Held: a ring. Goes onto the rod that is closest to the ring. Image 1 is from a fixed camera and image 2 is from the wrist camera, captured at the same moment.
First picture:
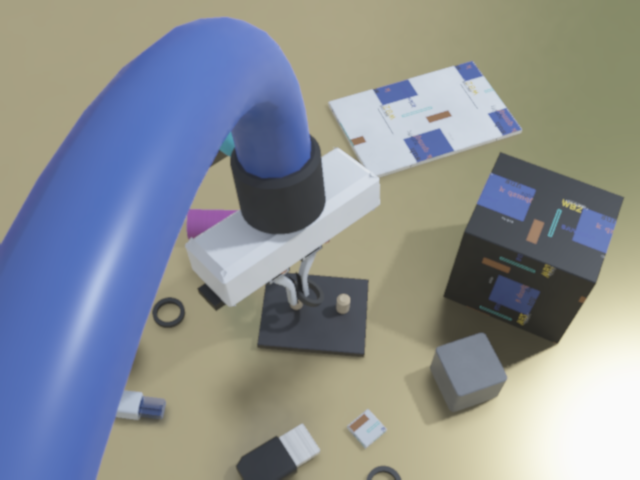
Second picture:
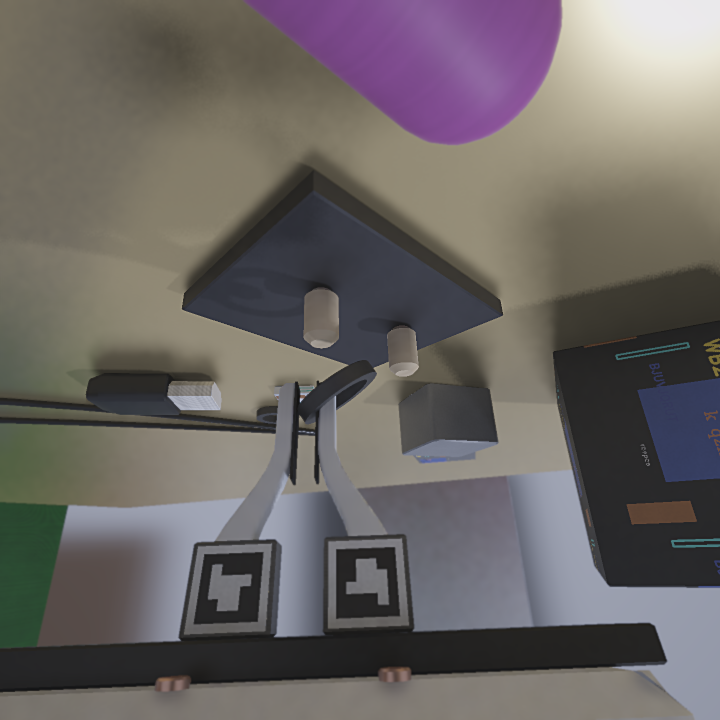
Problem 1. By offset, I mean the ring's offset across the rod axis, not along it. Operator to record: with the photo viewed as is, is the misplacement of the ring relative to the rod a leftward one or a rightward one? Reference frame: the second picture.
Rightward
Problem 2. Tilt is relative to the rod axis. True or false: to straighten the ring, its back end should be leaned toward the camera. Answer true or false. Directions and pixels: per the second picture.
true
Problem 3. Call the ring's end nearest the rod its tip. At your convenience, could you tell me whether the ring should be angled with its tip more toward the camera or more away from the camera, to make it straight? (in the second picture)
Away
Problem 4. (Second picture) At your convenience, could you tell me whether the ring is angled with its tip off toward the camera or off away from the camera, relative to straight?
Toward
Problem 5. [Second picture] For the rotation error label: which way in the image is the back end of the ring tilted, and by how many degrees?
Right, 34°
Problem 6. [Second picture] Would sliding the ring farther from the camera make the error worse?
Yes
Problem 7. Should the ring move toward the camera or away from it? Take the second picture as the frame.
toward
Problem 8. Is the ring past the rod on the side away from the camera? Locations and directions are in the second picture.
Yes
